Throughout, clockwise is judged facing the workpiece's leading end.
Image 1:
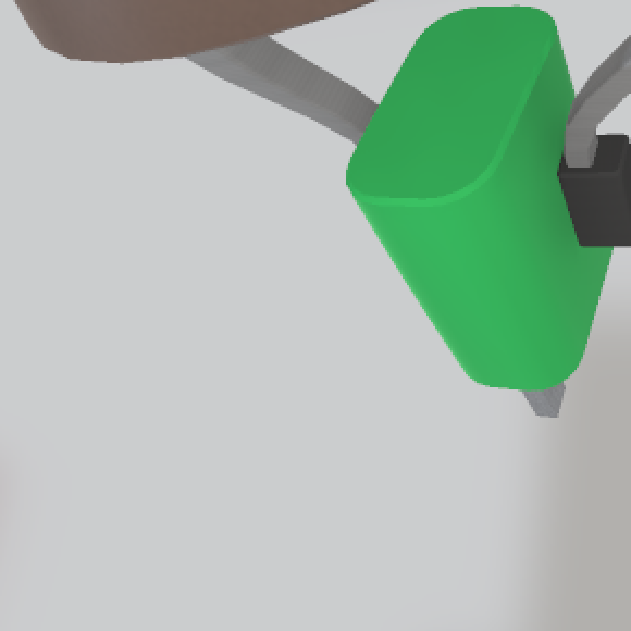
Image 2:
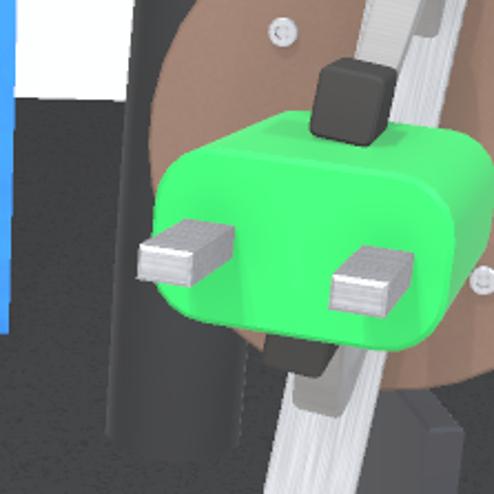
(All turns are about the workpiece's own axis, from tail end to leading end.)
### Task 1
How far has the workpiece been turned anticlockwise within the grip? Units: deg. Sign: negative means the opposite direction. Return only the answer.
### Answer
5.6
